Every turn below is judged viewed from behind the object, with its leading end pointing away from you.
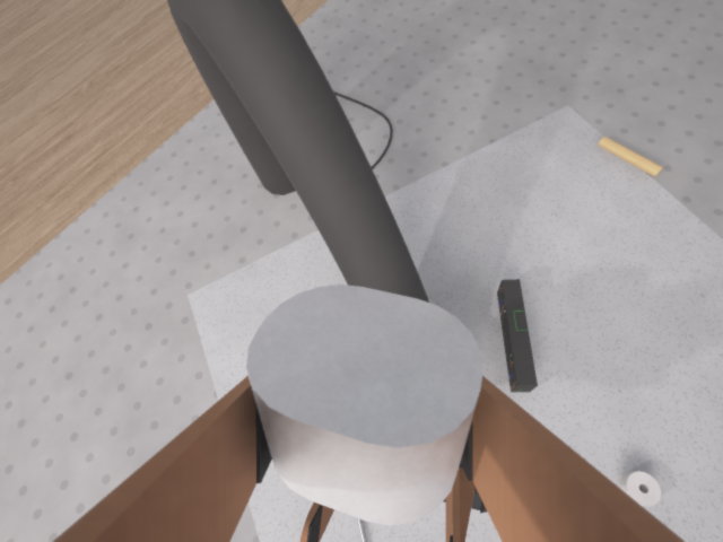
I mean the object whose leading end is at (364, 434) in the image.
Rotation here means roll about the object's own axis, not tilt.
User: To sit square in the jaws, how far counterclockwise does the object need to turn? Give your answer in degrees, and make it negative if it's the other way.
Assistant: 19
